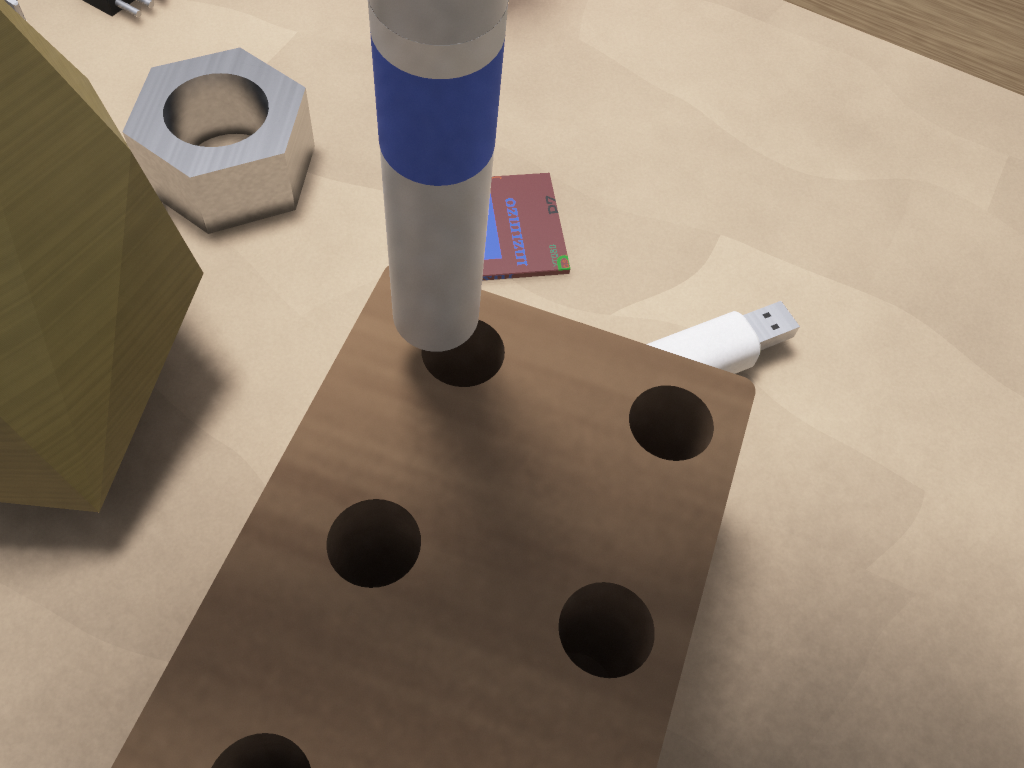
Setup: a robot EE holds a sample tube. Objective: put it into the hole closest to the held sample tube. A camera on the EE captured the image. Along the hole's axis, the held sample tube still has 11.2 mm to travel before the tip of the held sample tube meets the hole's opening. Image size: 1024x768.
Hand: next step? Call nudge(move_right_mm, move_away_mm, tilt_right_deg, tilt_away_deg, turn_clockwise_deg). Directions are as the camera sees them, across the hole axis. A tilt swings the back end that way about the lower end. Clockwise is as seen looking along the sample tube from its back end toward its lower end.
nudge(4.8, 0.2, -1, 6, 0)
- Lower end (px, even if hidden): (435, 315)
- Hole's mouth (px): (463, 351)
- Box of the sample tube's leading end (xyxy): [397, 282, 474, 350]
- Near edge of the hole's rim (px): (463, 387)
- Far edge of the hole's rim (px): (463, 316)
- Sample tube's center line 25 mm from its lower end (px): (436, 233)
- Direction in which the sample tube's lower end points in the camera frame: [-0.08, 0.41, 0.91]
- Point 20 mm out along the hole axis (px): (465, 284)
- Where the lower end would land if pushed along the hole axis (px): (436, 351)
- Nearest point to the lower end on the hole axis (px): (464, 315)
